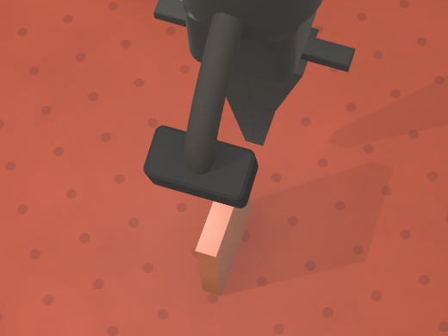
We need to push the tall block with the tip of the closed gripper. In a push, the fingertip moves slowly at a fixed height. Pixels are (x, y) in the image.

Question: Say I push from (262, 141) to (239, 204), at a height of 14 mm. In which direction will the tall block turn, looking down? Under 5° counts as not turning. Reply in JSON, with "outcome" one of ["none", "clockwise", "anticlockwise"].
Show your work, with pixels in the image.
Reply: In the image, it goes mostly down.
The center of mass is at (224, 229). Projected to the push's height, it's at (226, 242).
The push's line passes through the center of mass.
Pushing down, through the center of mass, slides it with almost no turn.
Answer: {"outcome": "none"}
